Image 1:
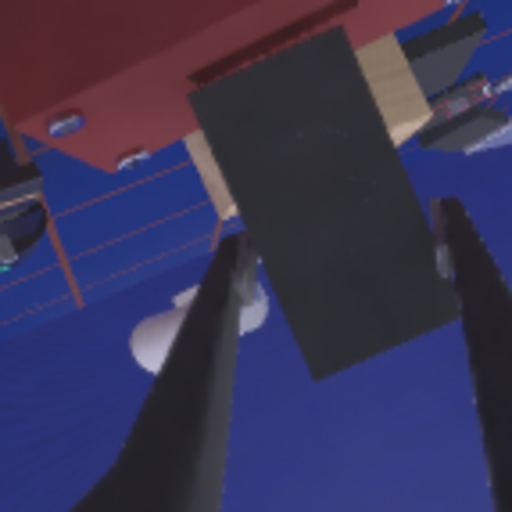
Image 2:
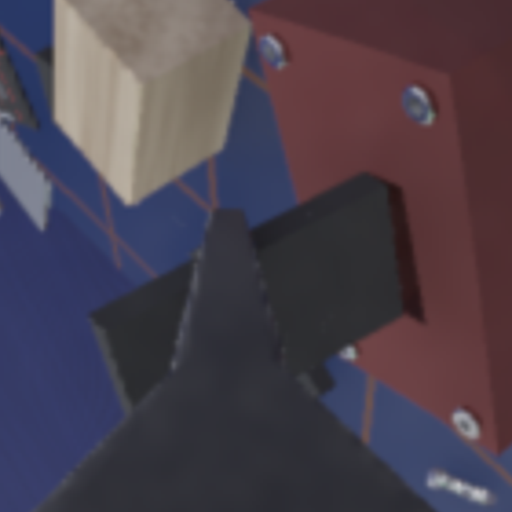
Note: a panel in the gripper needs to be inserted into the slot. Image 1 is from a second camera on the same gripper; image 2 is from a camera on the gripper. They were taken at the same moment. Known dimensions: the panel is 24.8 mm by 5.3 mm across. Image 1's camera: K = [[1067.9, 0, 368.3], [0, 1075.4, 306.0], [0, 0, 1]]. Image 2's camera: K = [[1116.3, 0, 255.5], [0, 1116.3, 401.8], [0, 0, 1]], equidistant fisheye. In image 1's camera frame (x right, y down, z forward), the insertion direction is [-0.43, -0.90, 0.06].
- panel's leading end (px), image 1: [265, 61]
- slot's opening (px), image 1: [274, 40]
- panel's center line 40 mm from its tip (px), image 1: [375, 311]
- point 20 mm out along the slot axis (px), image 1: [332, 163]
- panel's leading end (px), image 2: [385, 245]
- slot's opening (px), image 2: [398, 251]
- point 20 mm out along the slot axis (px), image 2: [300, 321]
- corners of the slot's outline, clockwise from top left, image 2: [368, 173], [401, 188], [425, 325], [395, 308]
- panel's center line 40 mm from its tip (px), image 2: [156, 370]
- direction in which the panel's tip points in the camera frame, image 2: [0.84, -0.48, 0.27]
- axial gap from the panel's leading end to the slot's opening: 0.002 m
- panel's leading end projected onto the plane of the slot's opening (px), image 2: [395, 238]
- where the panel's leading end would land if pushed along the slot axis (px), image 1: [258, 48]
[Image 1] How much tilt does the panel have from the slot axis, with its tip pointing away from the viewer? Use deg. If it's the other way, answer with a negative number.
-7
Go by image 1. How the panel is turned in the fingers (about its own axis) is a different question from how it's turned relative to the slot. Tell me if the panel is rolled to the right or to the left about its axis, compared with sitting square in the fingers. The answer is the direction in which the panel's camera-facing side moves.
right
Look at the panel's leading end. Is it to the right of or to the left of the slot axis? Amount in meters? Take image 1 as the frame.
left, 0.003 m
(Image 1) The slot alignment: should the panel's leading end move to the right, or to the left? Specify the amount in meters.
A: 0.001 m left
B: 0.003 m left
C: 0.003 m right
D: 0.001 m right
C
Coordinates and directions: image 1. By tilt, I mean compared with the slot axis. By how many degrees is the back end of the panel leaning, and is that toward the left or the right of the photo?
2°, toward the left.
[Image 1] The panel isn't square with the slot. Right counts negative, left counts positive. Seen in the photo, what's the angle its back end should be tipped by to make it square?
-2°
